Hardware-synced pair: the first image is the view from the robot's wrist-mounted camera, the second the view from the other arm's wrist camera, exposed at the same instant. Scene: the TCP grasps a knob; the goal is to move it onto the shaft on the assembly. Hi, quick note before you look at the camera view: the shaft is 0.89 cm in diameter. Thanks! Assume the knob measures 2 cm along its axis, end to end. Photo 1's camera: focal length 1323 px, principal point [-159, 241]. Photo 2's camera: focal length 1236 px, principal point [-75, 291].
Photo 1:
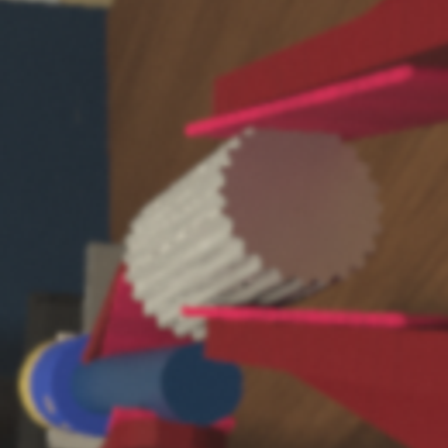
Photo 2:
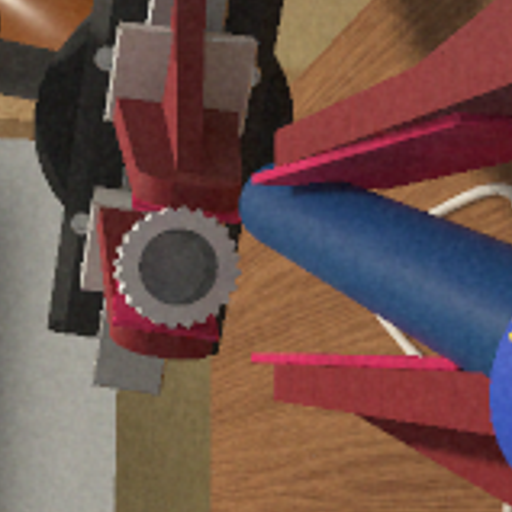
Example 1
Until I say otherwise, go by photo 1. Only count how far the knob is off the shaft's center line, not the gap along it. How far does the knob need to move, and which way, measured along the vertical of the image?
11.1 mm toward the bottom

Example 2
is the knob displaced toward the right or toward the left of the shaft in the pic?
toward the left

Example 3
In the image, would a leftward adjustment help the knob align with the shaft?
No

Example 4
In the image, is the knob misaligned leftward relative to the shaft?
Yes

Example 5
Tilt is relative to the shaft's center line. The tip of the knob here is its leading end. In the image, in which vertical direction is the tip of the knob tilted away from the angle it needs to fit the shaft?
Down

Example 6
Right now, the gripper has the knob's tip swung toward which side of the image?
Left

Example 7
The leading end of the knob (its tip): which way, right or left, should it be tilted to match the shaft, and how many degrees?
Right, 11°

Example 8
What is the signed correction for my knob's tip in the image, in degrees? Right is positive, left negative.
11°
